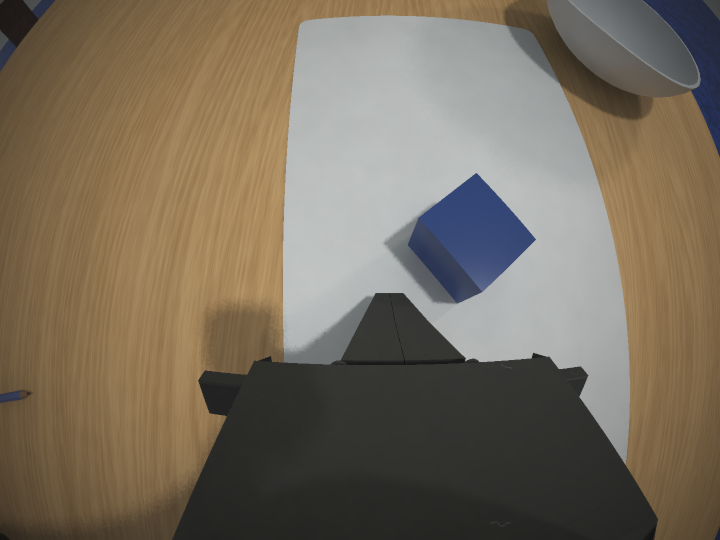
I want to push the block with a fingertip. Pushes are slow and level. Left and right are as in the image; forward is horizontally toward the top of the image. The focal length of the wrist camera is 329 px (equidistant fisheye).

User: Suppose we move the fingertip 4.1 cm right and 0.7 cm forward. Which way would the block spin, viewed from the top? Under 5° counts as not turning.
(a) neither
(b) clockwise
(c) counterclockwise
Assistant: c
